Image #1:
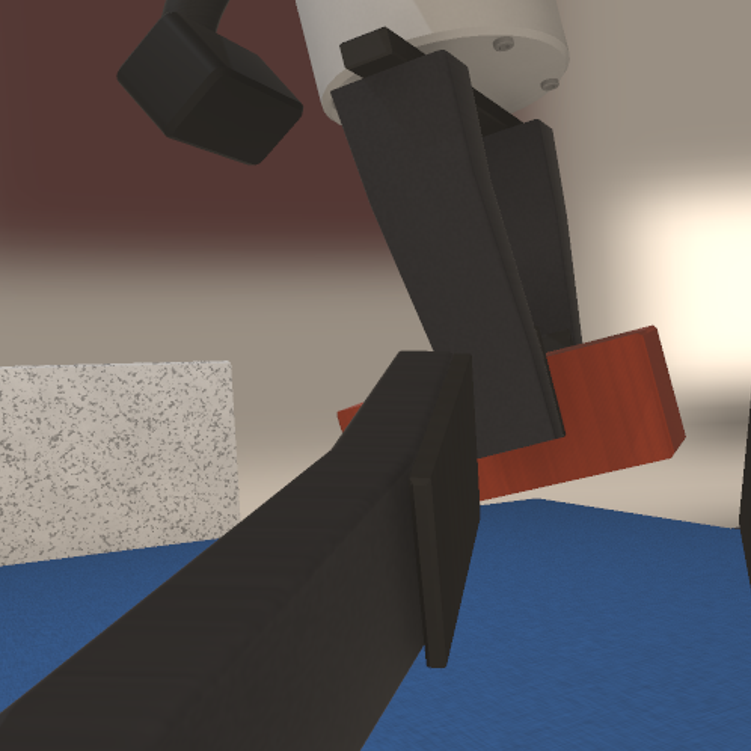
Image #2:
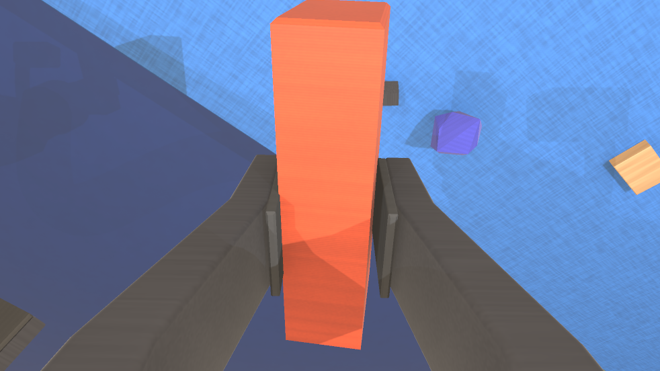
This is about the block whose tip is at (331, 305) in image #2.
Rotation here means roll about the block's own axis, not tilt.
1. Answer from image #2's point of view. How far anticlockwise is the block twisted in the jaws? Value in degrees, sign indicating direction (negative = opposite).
-8
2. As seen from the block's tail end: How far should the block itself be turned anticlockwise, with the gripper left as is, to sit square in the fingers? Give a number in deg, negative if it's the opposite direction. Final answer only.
8
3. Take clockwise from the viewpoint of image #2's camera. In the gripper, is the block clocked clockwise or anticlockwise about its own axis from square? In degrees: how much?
8 deg clockwise
